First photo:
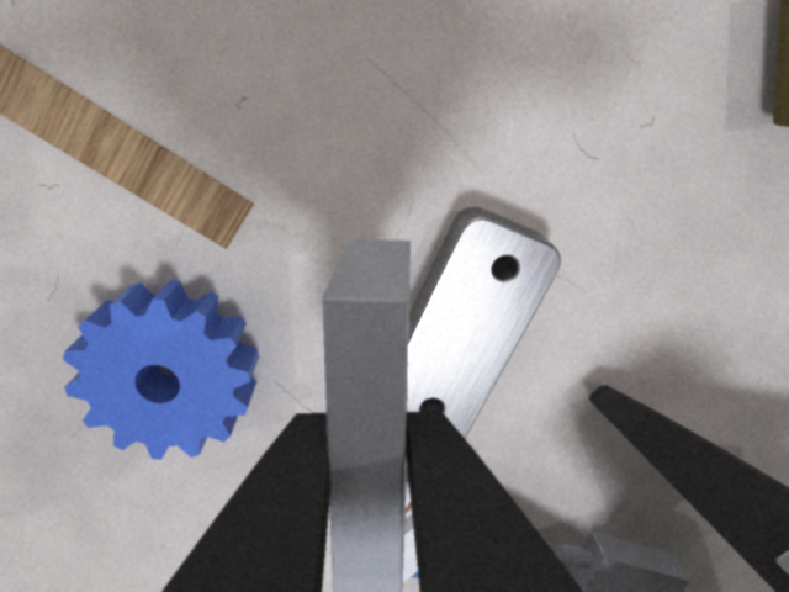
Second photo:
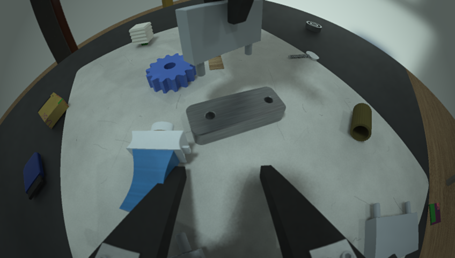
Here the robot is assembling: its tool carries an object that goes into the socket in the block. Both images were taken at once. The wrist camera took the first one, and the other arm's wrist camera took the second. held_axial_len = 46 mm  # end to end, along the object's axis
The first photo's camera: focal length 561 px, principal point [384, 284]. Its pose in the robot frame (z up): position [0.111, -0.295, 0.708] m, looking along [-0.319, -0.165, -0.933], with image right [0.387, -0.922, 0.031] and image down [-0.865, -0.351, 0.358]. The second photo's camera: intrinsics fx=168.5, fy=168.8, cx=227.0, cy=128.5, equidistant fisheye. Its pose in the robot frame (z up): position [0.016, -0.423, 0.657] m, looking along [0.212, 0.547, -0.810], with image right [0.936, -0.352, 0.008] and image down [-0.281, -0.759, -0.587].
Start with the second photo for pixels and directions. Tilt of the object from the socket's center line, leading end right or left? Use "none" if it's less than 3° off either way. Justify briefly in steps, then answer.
Leading end at [227, 62]
30 mm back along its center line: [225, 23]
If it were straight, that would be at [227, 24]
The difference has a component of 2.0 px left
At about 1.55 px/mm, that's 2.0 / 1.55 = 1.3 mm
Its tail end leans asin(1.3 / 30) = 2° that way, so its leading end points right
Final answer: none
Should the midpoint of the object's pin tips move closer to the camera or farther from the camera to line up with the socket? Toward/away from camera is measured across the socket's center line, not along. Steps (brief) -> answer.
The second photo: leading end at [227, 62], socket at [241, 106]
The first photo: leading end at [383, 355], socket at [467, 342]
Let g be the gap along the axis, d the offset away from the second photo's camera, and s the offset to the right in the second photo
s ≈ -11.8 mm
In the second photo it looks 31.4 mm out along the axis: 0.69 g + 0.72 d + 0.05 s = 31.4
In the first photo it looks -3.7 mm out along the axis: 0.48 g - 0.81 d - 0.33 s = -3.7
Solving: g = 22.6 mm, d = 22.8 mm
Final answer: closer
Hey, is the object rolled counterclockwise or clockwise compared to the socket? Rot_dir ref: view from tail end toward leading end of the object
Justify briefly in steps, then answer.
Across its leading end, its midline runs from [197, 76] to [250, 53]
Matched to the socket, that would run from [191, 70] to [258, 57]
So it's rolled about 23° counterclockwise
Final answer: counterclockwise
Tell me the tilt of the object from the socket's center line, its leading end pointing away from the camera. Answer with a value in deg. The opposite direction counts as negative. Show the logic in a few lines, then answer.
Leading end at [227, 62]
30 mm back along its center line: [225, 23]
If it were straight, that would be at [227, 24]
The difference has a component of 1.2 px farther from the camera
At about 0.47 px/mm, that's 1.2 / 0.47 = 2.6 mm
Its tail end leans asin(2.6 / 30) = 5° that way, so its leading end points closer to the camera
Final answer: -5
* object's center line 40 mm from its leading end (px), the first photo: [368, 460]
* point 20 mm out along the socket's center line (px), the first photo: [480, 378]
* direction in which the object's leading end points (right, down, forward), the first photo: [0.06, -0.33, 0.94]
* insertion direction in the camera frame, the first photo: [-0.03, -0.36, 0.93]
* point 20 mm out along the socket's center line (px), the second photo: [243, 85]
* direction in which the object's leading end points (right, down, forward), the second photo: [0.03, 0.66, 0.75]
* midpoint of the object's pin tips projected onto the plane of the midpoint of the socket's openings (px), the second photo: [226, 86]
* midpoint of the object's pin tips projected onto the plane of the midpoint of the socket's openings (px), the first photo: [381, 315]
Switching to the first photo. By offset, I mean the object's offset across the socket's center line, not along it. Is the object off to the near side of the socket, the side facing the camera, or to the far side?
near
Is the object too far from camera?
No
